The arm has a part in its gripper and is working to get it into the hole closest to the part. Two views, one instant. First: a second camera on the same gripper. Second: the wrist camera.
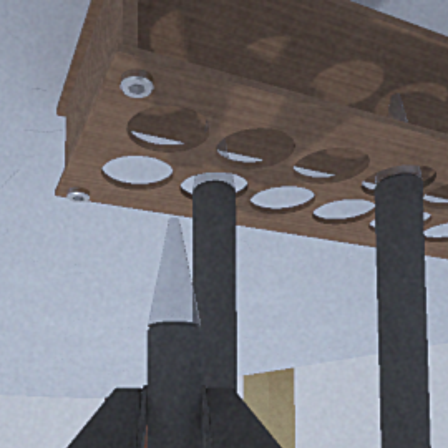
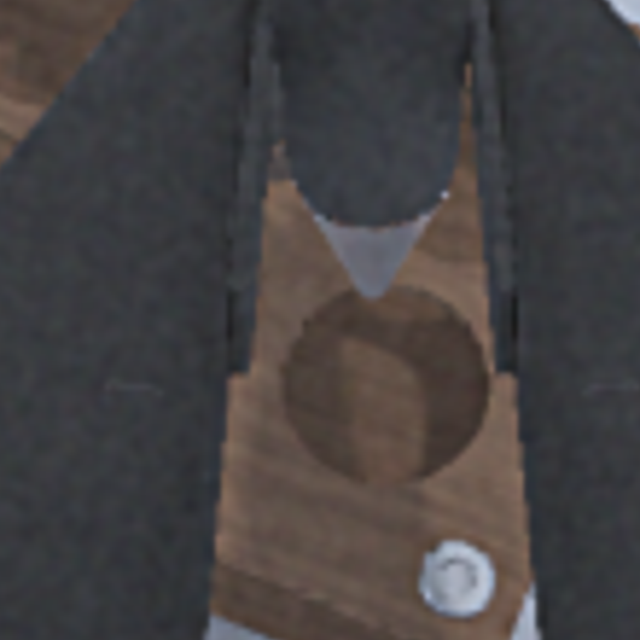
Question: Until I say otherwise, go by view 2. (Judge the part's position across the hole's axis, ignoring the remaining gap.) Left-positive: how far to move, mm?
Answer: -1.2 mm
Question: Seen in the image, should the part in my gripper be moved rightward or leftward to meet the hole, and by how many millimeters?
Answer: Rightward, 1.2 mm
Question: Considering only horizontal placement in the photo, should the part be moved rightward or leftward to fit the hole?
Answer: It should be moved rightward.
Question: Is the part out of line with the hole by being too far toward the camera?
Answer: No
